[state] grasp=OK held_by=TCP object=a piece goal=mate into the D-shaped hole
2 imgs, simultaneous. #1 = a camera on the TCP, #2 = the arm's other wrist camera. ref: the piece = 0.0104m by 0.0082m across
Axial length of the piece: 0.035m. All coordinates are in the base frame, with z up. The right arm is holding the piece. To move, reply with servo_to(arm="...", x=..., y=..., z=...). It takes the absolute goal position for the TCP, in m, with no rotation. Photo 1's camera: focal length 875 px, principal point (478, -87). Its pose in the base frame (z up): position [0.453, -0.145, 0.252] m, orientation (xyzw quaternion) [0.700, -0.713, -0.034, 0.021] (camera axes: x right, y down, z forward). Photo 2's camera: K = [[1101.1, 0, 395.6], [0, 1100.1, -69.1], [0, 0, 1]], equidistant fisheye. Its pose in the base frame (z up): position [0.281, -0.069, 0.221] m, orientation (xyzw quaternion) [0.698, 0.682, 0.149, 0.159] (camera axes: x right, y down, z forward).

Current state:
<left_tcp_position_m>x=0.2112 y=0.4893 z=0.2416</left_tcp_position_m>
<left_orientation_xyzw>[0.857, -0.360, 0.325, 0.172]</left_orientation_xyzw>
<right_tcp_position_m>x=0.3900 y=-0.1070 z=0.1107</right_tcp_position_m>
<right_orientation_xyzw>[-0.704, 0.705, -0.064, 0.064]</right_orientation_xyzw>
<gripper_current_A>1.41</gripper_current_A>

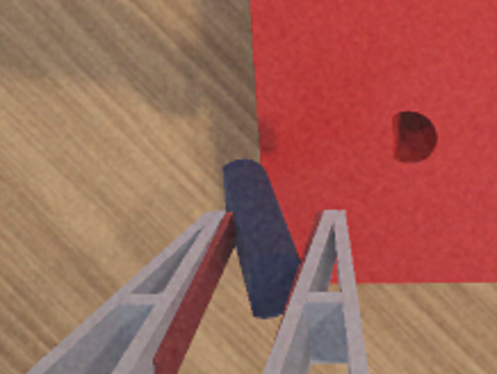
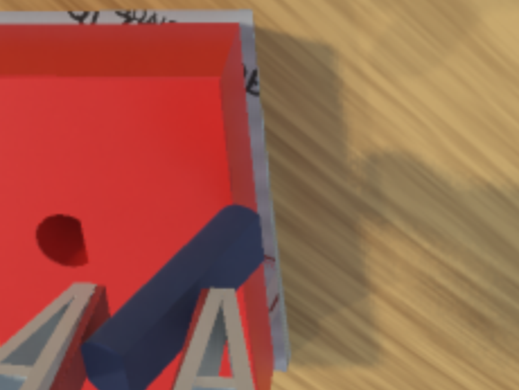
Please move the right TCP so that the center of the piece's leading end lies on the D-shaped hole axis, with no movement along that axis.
servo_to(arm="right", x=0.3965, y=-0.1382, z=0.1113)
